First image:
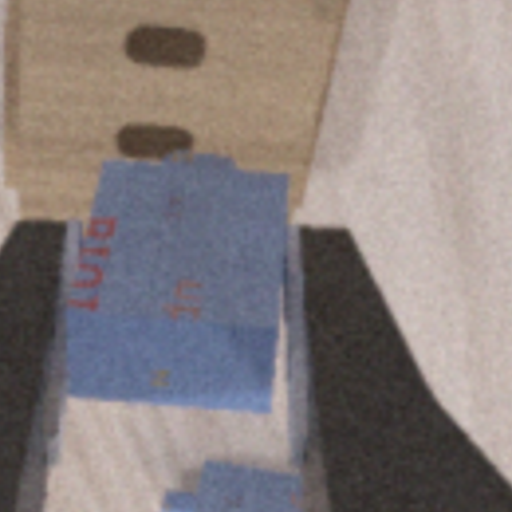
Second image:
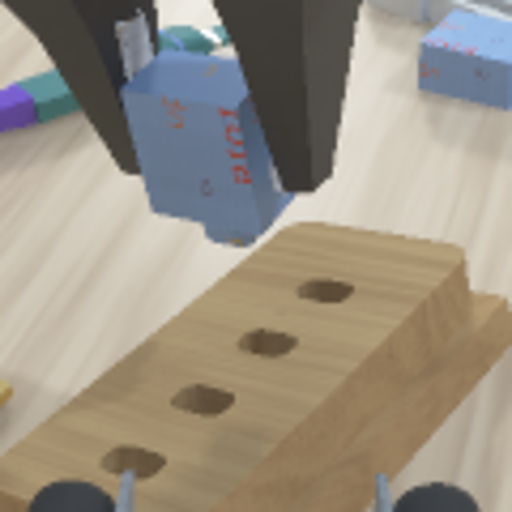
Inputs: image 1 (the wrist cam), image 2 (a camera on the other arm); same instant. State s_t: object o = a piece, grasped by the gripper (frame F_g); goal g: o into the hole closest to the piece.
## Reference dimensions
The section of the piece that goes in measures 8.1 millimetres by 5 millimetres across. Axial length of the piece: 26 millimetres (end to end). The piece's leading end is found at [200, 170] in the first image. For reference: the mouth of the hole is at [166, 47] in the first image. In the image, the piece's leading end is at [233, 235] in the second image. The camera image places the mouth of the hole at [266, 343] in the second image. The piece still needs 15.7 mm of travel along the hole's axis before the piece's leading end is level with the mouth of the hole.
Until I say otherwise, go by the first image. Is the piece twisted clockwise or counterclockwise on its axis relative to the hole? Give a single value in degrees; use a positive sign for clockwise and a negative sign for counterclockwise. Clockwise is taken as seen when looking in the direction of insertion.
-4.0
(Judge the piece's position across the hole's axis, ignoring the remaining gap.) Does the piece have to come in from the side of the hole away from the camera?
Yes
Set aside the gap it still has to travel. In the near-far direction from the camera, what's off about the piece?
It's too far from the camera.
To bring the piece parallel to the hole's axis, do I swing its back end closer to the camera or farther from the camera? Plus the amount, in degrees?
Farther, 7.7°
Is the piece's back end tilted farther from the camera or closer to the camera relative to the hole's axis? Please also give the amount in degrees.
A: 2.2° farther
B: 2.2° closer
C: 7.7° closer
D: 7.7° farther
C
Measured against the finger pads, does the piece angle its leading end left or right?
Right
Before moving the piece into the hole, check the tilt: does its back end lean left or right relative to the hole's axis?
Left
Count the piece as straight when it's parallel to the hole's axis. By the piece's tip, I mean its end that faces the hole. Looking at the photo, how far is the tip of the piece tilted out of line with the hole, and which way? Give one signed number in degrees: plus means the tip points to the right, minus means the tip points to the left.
4.7°
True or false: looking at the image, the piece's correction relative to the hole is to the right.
False
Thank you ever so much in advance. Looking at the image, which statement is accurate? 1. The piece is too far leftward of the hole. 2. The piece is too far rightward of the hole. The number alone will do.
2
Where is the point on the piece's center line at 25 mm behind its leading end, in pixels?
[173, 351]
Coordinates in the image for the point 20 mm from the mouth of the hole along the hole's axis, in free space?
[158, 181]
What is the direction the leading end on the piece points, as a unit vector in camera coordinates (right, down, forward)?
[0.02, -0.56, 0.83]
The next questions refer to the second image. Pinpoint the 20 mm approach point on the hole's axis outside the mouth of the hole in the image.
[242, 221]
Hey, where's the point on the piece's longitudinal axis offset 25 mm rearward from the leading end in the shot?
[200, 86]
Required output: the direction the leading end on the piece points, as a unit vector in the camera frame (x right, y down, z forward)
[0.17, 0.83, 0.53]
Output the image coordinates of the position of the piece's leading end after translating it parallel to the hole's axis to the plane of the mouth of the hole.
[252, 328]
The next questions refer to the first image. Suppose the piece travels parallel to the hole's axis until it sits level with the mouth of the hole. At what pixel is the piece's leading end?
[203, 67]
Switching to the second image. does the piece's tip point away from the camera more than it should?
yes
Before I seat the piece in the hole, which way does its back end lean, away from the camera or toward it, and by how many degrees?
Toward the camera, by 9.0 degrees.
